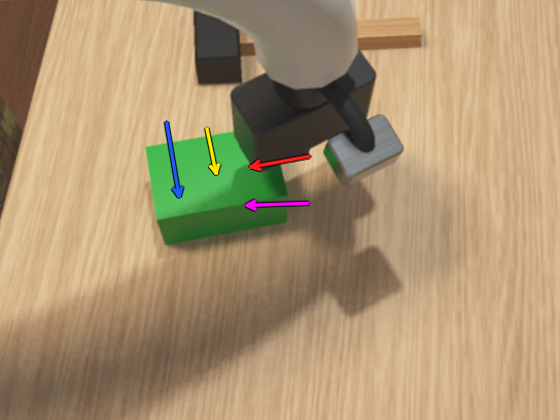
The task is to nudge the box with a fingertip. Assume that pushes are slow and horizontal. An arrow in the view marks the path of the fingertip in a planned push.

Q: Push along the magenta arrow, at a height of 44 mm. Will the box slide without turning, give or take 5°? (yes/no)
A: no
